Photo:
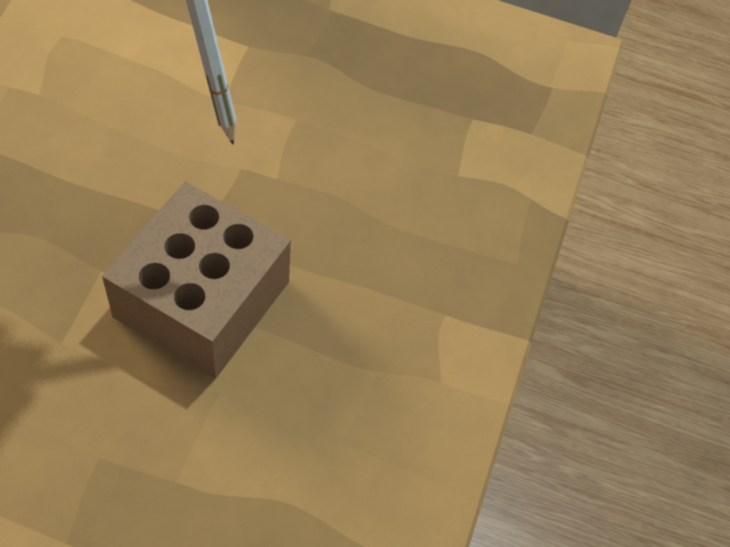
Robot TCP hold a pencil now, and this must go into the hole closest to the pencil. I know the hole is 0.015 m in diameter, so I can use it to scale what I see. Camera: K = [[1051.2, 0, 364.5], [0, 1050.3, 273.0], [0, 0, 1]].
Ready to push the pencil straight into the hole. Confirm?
No. Tilt the pencil's tail end 10° right and 15° closer to the camera, pivoting on its leading end. Then guide it straight in.
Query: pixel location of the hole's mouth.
(238, 236)
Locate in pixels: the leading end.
(232, 144)
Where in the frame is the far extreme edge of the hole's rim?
(237, 223)
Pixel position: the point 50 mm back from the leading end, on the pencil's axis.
(207, 44)
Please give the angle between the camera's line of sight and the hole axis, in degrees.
33°
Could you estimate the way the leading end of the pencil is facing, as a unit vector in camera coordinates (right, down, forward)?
[0.11, 0.70, 0.71]
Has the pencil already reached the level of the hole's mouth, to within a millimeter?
No
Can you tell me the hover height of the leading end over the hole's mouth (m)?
0.0743 m
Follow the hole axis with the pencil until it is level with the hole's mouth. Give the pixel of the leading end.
(236, 237)
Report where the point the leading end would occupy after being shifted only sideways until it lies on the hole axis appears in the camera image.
(235, 143)
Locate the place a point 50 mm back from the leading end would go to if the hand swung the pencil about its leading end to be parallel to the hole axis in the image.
(229, 65)
